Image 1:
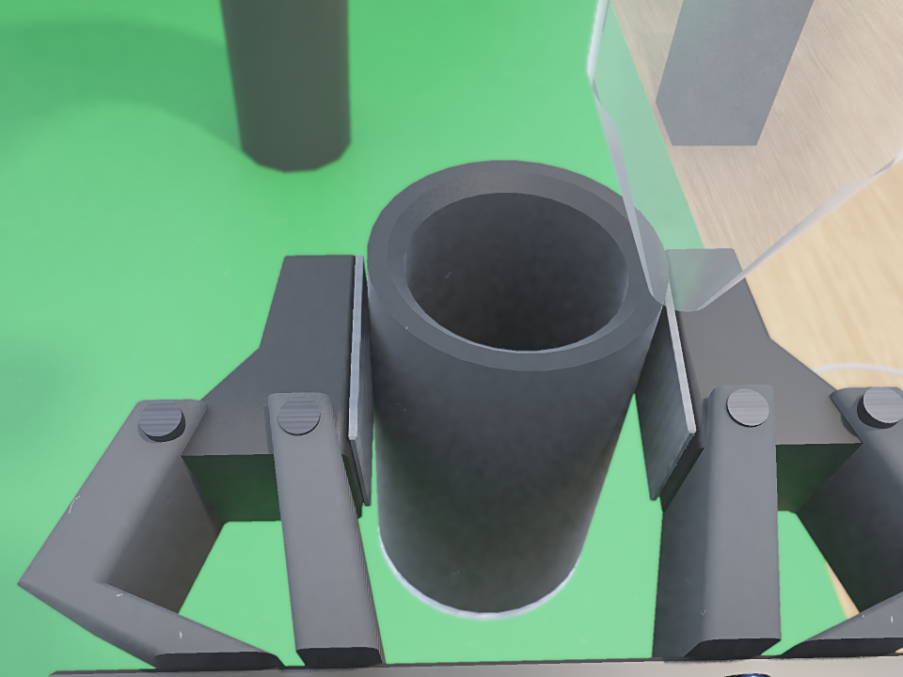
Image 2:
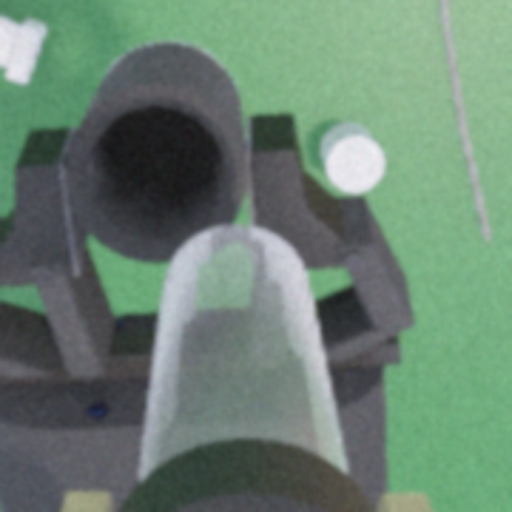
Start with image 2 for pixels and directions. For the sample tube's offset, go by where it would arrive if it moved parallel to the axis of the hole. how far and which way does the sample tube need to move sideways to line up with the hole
16 mm left

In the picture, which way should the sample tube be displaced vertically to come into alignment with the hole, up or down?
Up
